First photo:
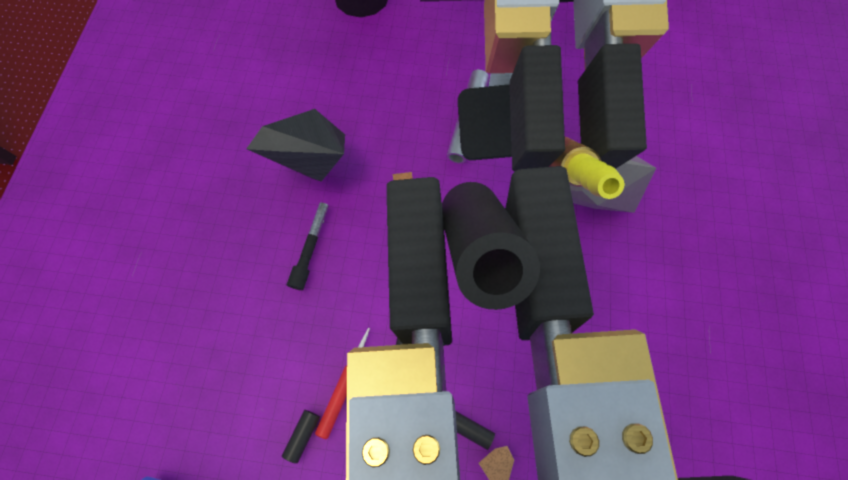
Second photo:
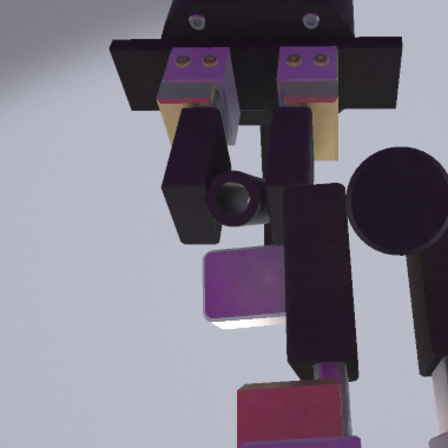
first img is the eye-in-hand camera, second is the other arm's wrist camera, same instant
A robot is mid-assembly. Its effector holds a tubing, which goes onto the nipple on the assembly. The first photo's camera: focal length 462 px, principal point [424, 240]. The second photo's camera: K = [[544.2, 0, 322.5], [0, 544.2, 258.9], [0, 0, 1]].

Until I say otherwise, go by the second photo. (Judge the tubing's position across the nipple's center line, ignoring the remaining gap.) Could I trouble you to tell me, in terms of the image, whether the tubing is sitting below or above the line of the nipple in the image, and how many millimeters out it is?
Above, 2.5 mm

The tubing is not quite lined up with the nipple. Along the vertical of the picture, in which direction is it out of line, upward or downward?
Upward

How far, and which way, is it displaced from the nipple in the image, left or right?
33.2 mm left

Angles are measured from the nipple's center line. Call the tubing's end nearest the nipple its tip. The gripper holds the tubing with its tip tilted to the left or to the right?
The tip is tilted to the left.

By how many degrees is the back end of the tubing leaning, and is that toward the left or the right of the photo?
2.5°, toward the right.
